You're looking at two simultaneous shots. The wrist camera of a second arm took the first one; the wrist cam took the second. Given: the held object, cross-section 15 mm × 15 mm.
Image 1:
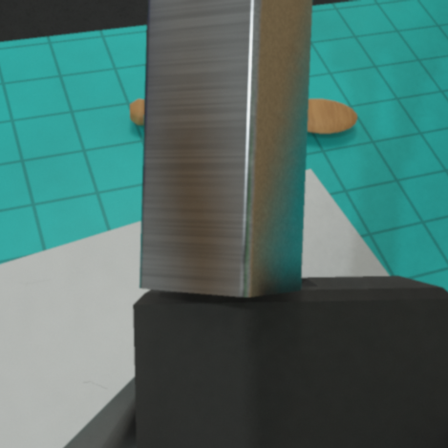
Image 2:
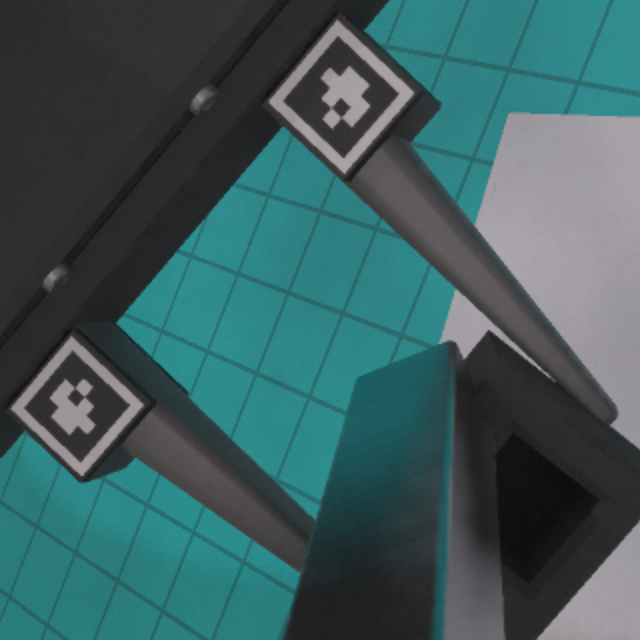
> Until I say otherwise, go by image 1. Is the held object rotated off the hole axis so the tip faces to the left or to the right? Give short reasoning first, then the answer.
Tip at (222, 289)
30 mm back along its center line: (231, 40)
If it were straight, that would be at (218, 40)
The difference has a component of 13.2 px to the right
At about 8.35 px/mm, that's 13.2 / 8.35 = 1.6 mm
Its rear end leans asin(1.6 / 30) = 3° that way, so its tip points to the left
Final answer: left

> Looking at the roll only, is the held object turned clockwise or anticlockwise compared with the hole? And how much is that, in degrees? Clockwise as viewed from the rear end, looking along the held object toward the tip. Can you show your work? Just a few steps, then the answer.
Across its tip, its midline runs from (171, 285) to (277, 293)
Matched to the hole, that would run from (161, 287) to (284, 291)
So it's rolled about 29° clockwise
Final answer: 29 deg clockwise

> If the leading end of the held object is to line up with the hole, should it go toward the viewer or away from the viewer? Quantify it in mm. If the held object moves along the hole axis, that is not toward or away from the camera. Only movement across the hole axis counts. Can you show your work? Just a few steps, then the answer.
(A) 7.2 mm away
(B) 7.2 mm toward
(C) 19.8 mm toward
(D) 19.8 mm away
Image 1: tip at (222, 289), hole at (249, 283)
Image 2: tip at (424, 408), hole at (521, 512)
Let g be the gap along the axis, d the offset away from image 1's camera, and s the offset to the right in image 1
s ≈ -3.5 mm
In image 1 it looks -0.7 mm out along the axis: 1.0 g + 0.06 d = -0.7
In image 2 it looks -16.8 mm out along the axis: 0.29 g + 0.75 d + 0.6 s = -16.8
Solving: g = 0.5 mm, d = -19.8 mm
Final answer: D
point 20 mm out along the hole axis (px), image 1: (246, 148)
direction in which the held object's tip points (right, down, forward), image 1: [-0.04, 1.00, 0.05]
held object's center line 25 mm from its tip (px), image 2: (418, 462)
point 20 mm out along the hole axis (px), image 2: (532, 557)
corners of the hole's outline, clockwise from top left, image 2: (514, 435), (602, 503), (529, 588), (442, 521)
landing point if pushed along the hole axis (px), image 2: (424, 407)
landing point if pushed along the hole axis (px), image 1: (223, 294)
